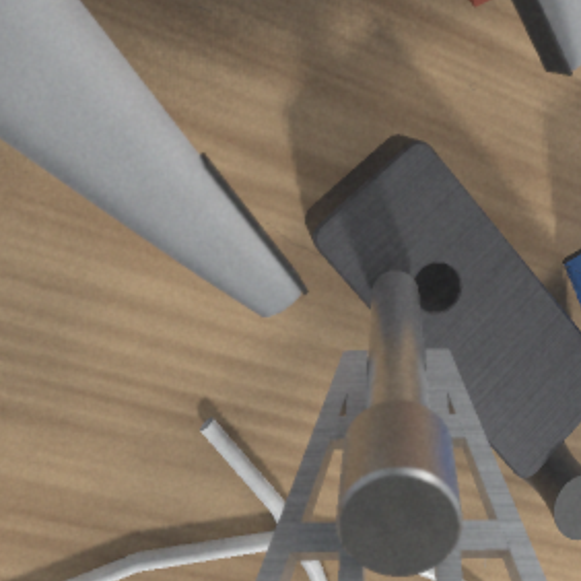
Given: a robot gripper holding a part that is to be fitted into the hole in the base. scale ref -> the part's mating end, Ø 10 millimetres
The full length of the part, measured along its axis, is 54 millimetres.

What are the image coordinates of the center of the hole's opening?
(437, 288)
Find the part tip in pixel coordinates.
(395, 290)
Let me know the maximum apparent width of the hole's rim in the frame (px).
51
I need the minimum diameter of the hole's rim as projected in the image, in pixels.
46
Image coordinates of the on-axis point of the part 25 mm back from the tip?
(396, 367)
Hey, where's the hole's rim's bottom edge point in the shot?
(437, 313)
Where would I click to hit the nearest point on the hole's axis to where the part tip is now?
(439, 290)
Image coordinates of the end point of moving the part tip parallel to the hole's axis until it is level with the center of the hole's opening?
(393, 287)
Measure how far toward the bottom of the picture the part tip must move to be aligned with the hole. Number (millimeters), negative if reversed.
0.9
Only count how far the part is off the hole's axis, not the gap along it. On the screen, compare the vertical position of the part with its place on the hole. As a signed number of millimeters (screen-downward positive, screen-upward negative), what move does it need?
+0.9 mm
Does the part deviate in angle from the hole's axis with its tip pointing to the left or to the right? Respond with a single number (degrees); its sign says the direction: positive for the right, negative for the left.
14
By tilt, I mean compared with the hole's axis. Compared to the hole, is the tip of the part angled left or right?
Right.
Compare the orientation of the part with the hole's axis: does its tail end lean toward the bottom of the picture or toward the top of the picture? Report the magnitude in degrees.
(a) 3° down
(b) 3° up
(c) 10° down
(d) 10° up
c
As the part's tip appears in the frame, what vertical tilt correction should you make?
Tip tilted down
